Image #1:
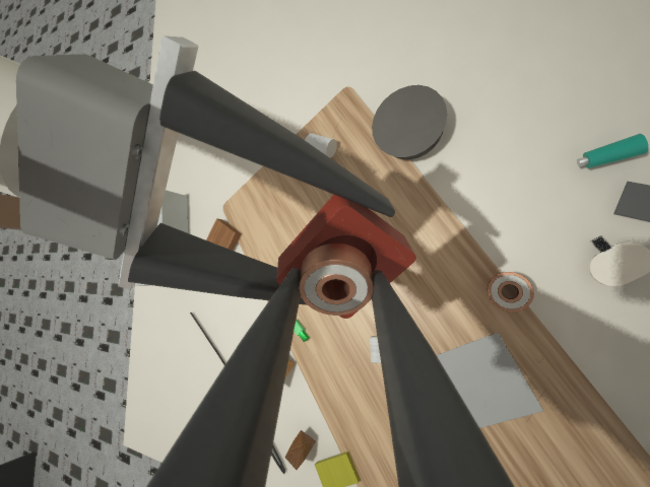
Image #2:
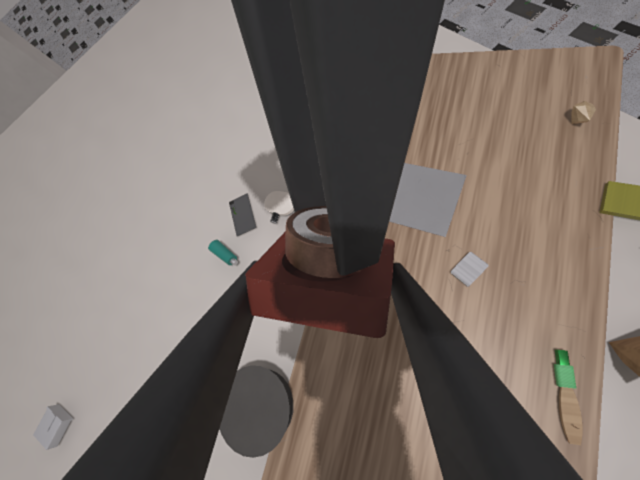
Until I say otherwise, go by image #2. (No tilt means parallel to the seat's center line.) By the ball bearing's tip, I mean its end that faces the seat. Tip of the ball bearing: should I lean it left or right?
Right.
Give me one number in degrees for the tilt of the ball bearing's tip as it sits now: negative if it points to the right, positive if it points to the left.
+4°
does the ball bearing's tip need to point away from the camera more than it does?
no
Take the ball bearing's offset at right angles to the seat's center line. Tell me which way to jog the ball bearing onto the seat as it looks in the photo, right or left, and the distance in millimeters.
Left, 2 millimeters
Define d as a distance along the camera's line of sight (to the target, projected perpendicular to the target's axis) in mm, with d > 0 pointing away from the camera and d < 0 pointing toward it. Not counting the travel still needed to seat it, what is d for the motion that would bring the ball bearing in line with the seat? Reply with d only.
3
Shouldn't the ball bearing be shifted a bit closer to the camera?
No
